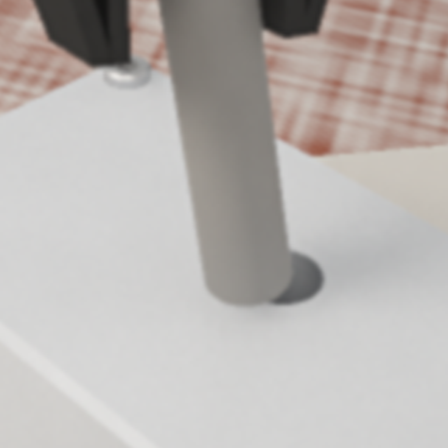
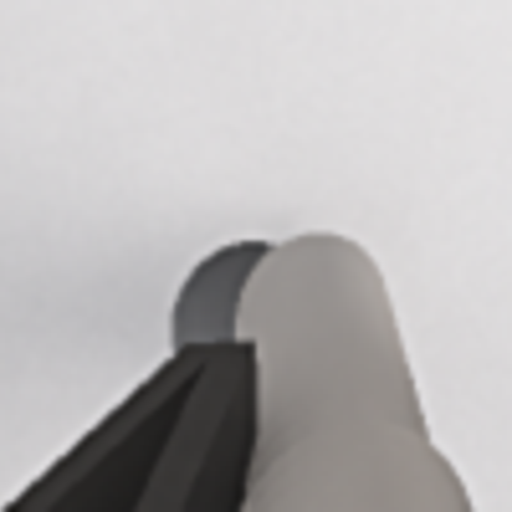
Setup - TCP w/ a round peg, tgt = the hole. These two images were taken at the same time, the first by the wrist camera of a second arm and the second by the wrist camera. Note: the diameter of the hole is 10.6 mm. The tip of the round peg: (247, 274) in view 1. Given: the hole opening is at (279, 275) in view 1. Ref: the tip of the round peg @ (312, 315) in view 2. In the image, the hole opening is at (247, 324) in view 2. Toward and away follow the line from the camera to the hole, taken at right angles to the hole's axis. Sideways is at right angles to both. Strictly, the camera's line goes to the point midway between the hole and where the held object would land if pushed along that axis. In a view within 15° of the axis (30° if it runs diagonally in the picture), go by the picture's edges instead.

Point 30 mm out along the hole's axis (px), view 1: (290, 56)
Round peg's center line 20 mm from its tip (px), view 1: (228, 140)
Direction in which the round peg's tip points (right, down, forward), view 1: [0.16, 0.84, 0.52]
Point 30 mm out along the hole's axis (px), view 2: (164, 485)
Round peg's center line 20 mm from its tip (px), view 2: (326, 400)
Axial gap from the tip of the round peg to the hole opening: 2 mm
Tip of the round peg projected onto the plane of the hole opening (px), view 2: (317, 305)
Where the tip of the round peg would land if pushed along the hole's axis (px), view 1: (247, 290)

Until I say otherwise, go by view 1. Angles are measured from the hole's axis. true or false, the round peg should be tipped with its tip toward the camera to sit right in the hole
true

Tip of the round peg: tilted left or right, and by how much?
Right by 8°

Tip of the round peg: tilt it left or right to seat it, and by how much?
Left by 8°

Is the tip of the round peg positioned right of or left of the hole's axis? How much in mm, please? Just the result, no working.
4 mm left

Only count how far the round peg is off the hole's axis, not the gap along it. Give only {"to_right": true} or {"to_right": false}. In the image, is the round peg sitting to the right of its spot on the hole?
{"to_right": false}

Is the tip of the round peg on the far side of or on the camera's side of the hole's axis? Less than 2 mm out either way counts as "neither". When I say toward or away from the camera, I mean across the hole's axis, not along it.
Camera's side

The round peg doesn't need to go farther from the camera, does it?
Yes, it does.

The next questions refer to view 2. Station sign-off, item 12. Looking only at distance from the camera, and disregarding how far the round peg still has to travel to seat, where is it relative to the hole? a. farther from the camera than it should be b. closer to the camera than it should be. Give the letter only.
b

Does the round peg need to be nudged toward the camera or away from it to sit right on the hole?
Away from it
